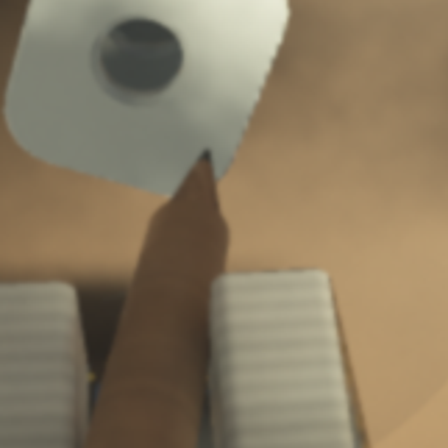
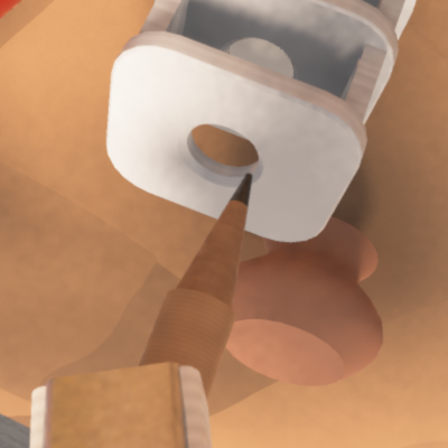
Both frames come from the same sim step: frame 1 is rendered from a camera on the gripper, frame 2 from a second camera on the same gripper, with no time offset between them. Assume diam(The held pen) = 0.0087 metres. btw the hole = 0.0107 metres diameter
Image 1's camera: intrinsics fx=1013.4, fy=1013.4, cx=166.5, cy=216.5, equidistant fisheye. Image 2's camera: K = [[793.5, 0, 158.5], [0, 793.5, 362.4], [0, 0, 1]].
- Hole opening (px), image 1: [140, 61]
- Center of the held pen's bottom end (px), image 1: [207, 151]
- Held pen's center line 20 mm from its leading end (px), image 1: [187, 240]
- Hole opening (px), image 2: [220, 156]
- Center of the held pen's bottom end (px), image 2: [249, 175]
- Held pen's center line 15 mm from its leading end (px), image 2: [210, 279]
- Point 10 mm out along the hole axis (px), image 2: [195, 212]
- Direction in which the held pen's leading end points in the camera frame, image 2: [0.34, -0.90, 0.29]
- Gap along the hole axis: 8.9 mm
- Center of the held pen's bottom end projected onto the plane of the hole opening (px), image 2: [271, 122]
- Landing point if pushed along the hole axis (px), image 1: [207, 119]
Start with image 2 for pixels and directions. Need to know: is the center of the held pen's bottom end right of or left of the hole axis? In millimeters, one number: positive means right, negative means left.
4.5
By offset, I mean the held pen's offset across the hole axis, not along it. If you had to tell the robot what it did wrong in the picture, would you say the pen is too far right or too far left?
I'd say it's too far right.
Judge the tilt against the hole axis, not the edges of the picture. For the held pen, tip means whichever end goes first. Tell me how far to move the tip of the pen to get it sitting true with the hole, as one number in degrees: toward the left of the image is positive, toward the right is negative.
-2°
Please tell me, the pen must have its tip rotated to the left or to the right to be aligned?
To the right.
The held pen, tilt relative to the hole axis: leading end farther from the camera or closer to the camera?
Closer
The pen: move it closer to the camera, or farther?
Farther
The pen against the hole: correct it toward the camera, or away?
away
